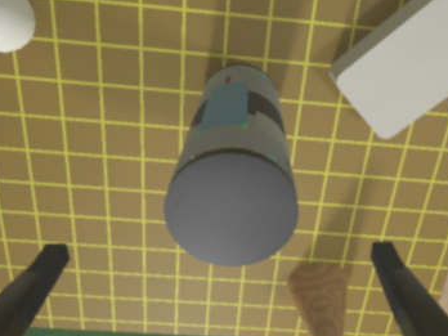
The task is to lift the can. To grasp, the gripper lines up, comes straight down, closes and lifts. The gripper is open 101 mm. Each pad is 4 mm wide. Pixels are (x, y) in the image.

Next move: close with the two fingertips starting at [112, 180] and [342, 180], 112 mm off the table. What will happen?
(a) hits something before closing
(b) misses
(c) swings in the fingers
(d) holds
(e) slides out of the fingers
d
